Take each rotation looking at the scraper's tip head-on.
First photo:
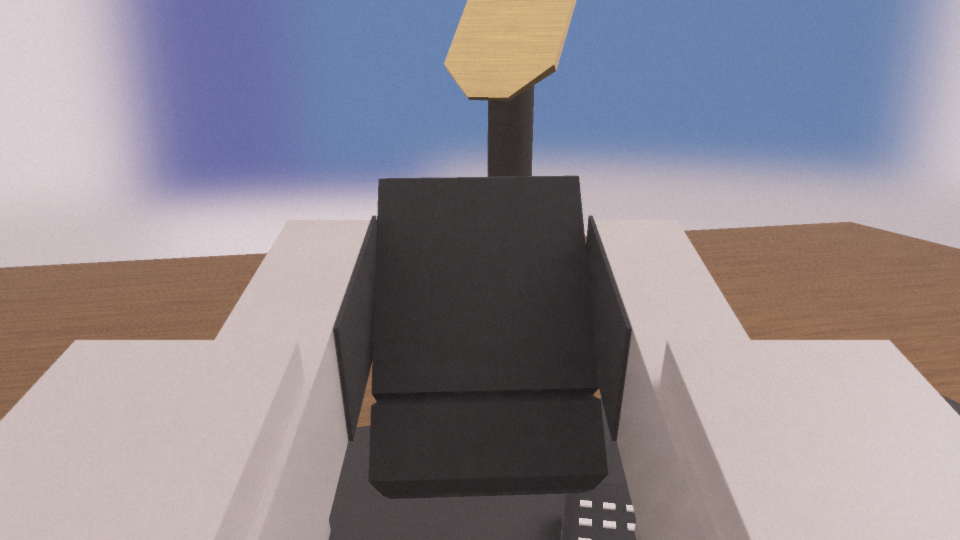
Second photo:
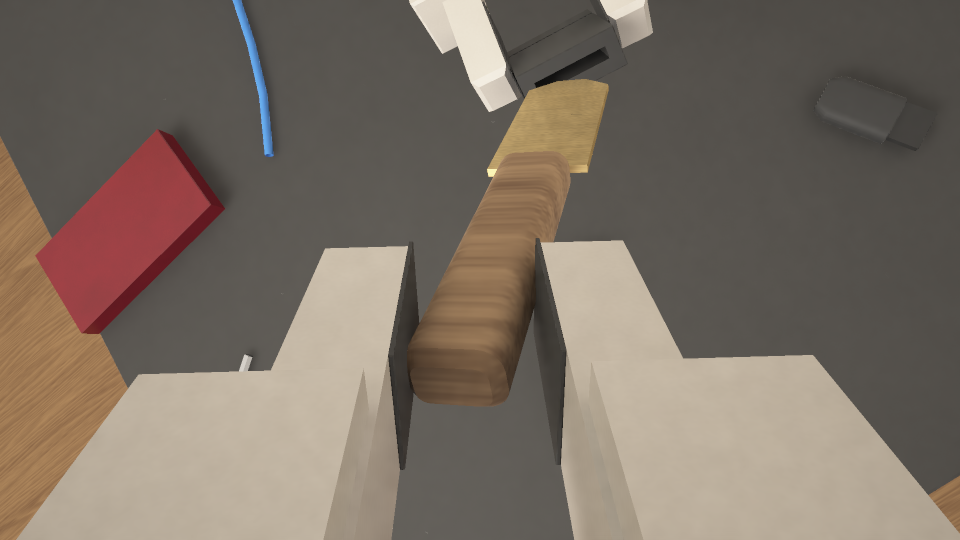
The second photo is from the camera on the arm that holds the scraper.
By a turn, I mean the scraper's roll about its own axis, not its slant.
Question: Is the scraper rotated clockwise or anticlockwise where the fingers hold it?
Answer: clockwise
